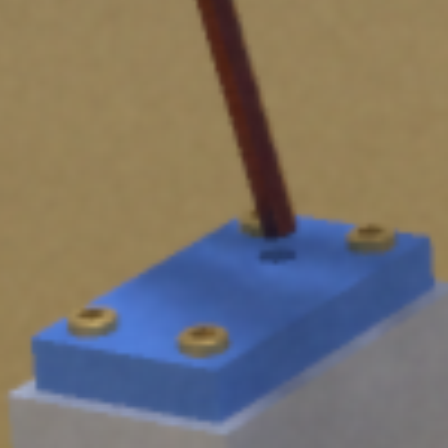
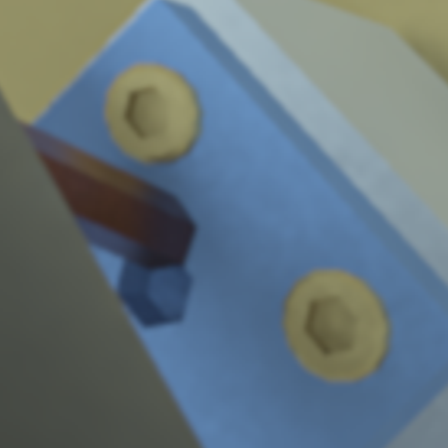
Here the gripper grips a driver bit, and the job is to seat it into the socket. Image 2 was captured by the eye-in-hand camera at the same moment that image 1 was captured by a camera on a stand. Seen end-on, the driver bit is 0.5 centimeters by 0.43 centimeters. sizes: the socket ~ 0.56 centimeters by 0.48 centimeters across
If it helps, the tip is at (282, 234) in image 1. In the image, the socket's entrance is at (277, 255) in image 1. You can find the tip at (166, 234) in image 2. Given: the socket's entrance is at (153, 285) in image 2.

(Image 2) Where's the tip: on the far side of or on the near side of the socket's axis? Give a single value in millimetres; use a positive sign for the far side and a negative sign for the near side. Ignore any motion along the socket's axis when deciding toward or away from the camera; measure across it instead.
-2
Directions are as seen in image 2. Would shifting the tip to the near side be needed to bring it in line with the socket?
No
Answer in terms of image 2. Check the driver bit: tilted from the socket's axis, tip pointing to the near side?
Yes
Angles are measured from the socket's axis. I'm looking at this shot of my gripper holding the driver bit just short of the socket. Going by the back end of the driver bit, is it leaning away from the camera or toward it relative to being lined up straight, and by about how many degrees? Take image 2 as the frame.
Away from the camera, 9°
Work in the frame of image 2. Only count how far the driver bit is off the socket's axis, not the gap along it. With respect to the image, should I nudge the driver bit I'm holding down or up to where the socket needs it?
down
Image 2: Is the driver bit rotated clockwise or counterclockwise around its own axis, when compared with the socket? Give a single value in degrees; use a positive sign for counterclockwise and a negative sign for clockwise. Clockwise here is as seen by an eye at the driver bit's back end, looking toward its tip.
-2
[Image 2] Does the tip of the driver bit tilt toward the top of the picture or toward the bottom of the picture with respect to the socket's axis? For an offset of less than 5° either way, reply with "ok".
Down
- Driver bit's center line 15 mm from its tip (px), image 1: (250, 123)
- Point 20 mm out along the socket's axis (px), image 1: (265, 108)
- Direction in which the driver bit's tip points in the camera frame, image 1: [0.26, 0.95, 0.19]
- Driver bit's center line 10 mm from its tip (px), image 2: (86, 197)
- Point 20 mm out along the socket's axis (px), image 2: (32, 285)
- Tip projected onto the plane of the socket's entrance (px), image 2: (174, 234)
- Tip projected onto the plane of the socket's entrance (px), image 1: (283, 245)
